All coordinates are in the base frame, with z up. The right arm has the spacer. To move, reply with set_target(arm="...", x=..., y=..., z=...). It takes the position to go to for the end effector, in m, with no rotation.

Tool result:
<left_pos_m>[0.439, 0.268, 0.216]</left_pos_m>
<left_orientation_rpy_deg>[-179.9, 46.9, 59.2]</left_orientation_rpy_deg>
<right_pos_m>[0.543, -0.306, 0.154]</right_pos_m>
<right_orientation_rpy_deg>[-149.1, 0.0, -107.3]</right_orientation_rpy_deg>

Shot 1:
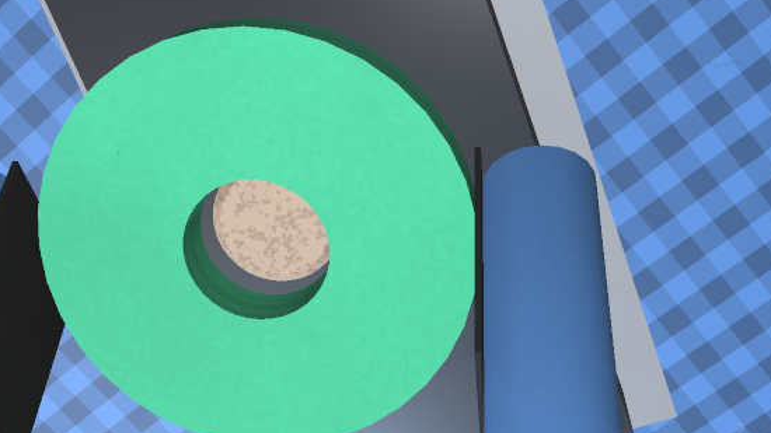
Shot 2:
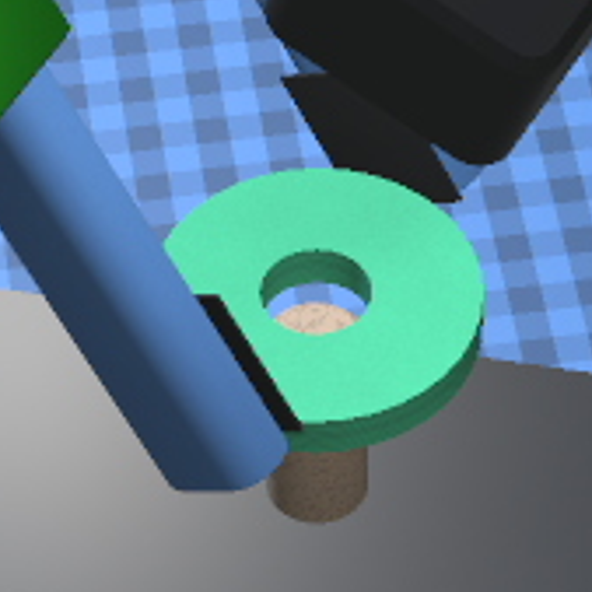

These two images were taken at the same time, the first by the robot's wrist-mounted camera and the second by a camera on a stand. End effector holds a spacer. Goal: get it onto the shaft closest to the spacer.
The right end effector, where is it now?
[0.543, -0.306, 0.154]
